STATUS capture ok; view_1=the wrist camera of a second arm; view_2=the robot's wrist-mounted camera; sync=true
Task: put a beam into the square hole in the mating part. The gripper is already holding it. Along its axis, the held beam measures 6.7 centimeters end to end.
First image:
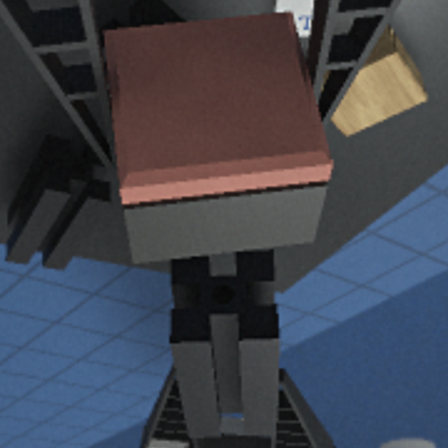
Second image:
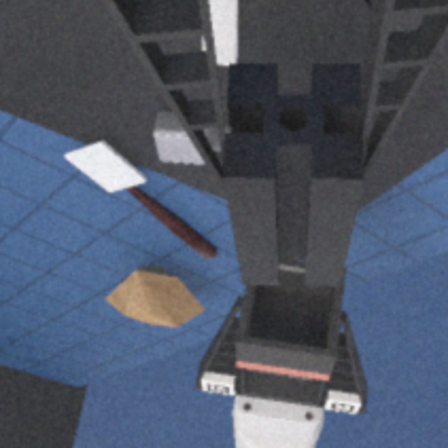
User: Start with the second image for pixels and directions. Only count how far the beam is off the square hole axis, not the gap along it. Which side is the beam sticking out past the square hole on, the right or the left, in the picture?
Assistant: left
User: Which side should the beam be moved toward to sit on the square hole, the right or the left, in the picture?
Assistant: right
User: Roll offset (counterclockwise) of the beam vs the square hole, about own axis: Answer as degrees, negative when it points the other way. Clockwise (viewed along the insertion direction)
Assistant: 7.0
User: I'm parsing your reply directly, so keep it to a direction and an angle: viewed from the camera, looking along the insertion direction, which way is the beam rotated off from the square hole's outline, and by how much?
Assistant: counterclockwise 7.0°
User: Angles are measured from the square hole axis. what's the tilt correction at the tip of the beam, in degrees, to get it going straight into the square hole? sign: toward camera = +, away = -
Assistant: +7.0°
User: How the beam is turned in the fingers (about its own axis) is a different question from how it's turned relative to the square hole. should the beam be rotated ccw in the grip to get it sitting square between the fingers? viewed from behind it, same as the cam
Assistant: yes
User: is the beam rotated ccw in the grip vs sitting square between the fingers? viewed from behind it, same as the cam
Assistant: no
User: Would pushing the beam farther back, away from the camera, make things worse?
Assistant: No
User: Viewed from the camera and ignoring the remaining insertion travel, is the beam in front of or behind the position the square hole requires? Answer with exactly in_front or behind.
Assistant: in_front
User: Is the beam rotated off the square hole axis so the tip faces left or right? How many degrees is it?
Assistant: 2.5° right
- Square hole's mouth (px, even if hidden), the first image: [211, 178]
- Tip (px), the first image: [223, 294]
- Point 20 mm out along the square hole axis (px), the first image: [210, 225]
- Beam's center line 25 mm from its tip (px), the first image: [226, 338]
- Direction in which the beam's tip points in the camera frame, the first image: [-0.07, -0.56, -0.82]
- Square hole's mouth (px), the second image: [292, 304]
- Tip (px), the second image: [292, 241]
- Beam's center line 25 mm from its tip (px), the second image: [292, 205]
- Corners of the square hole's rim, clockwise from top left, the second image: [260, 264], [335, 275], [327, 345], [248, 333]
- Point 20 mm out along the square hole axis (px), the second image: [296, 281]
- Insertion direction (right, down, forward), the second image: [-0.04, 0.46, 0.89]
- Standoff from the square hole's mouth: 52.9 mm
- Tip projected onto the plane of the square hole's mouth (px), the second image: [283, 310]
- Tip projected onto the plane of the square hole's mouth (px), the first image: [228, 188]
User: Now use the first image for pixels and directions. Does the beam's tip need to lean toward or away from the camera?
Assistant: It needs to lean toward the camera.
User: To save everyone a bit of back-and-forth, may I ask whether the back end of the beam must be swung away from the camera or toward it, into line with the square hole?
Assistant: Away
